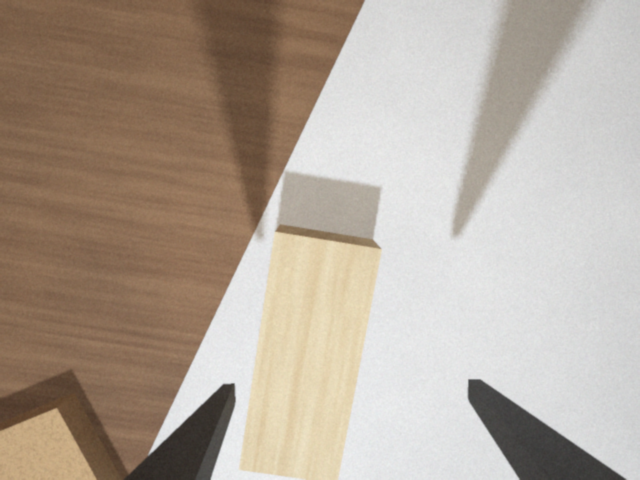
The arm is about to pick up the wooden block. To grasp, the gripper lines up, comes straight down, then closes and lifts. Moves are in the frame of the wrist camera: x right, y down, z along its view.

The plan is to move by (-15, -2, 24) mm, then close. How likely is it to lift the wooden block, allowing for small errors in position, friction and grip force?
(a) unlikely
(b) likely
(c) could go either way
c
